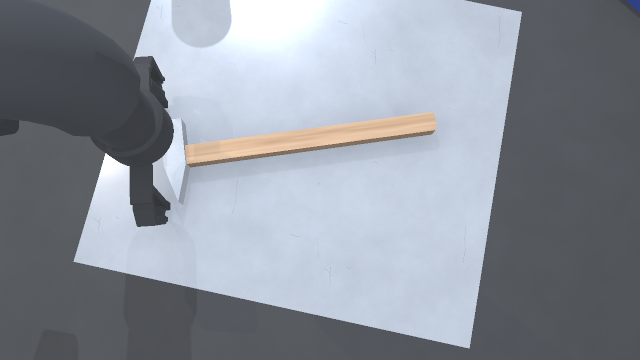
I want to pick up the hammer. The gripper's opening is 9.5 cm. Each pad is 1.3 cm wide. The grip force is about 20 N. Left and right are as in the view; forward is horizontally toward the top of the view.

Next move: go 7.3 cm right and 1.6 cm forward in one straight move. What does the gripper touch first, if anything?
The hammer
